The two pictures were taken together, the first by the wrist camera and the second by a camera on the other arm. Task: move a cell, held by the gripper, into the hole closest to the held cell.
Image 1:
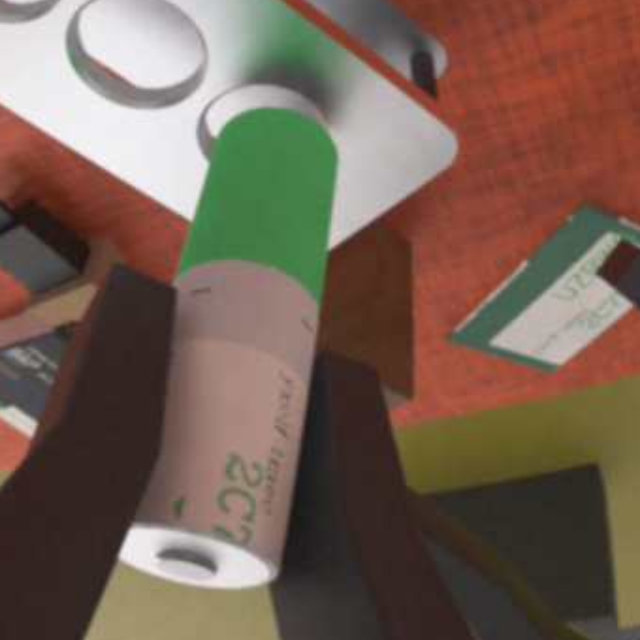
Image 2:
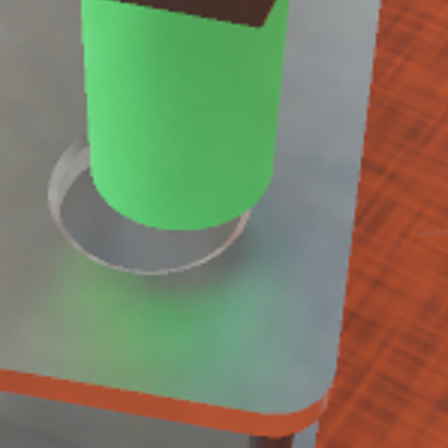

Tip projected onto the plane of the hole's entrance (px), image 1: (279, 129)
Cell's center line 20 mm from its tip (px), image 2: (183, 35)
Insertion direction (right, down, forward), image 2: [0.09, 0.59, 0.80]
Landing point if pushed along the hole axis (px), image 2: (179, 197)
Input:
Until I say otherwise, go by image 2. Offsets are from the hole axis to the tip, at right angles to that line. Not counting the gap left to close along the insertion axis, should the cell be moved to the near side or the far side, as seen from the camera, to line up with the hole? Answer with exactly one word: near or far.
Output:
far
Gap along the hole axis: 6.3 mm
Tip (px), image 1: (276, 154)
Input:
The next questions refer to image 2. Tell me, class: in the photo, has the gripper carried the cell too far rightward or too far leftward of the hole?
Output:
It has carried it too far rightward.
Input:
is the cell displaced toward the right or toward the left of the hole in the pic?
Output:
toward the right
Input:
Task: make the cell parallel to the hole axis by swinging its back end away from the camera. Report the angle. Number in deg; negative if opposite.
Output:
-3
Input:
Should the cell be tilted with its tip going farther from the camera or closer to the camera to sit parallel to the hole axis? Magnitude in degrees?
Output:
Farther, 3 degrees
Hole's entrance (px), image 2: (150, 190)
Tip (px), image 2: (181, 164)
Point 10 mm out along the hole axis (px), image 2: (150, 136)
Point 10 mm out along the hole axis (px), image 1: (259, 179)
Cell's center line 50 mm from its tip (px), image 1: (220, 415)
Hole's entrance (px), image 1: (264, 139)
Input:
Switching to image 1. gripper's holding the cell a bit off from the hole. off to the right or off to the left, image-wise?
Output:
to the right
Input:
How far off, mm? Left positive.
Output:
-2.3 mm
